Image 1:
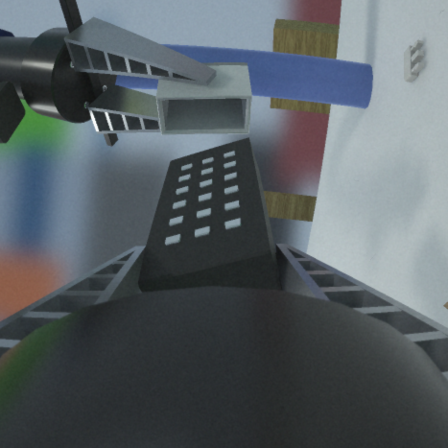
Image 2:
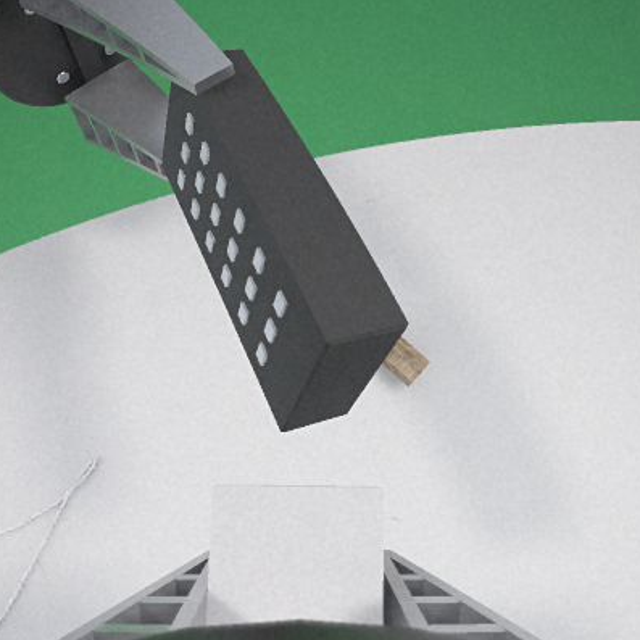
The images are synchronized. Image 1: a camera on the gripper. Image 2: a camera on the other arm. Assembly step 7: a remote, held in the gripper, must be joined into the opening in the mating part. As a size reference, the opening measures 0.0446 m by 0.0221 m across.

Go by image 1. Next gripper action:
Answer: Tilt the remote's back end 24° farther from the camera, pivoting on its tip. Roll it 18° clockwise, as seen from its back end. Shift the remote 0.0052 m left and 0.0064 m closer to the camera. Then push it straight in.

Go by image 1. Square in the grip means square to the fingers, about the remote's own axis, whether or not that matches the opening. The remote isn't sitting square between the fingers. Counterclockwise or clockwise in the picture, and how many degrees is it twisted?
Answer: Counterclockwise, 17°

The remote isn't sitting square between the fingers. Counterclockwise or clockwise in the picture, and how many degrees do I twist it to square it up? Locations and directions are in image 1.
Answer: Clockwise, 17°
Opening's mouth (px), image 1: (204, 116)
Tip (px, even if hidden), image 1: (214, 164)
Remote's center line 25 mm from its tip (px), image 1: (214, 186)
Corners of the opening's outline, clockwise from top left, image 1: (161, 101), (246, 100), (244, 130), (165, 131)
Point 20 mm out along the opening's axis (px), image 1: (204, 141)
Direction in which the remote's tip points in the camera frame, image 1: [0.04, -0.58, 0.81]
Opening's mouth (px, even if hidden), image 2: (305, 517)
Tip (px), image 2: (339, 384)
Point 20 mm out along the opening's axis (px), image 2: (307, 421)
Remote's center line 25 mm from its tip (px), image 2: (295, 294)
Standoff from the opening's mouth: 0.0306 m
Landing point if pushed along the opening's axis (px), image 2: (338, 523)
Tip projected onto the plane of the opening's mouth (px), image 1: (214, 124)
